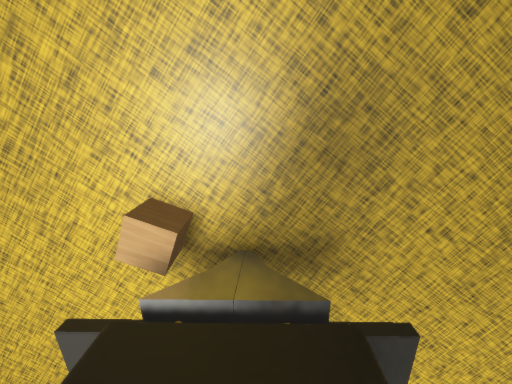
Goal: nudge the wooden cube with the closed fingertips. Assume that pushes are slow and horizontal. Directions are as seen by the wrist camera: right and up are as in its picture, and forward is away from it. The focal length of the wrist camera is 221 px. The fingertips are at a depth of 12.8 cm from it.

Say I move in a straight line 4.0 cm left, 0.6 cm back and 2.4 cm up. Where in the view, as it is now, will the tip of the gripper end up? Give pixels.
(173, 219)

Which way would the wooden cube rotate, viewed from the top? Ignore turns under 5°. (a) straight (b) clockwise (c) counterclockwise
c

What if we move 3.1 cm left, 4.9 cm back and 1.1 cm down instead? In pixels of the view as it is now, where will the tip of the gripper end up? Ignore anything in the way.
(151, 334)
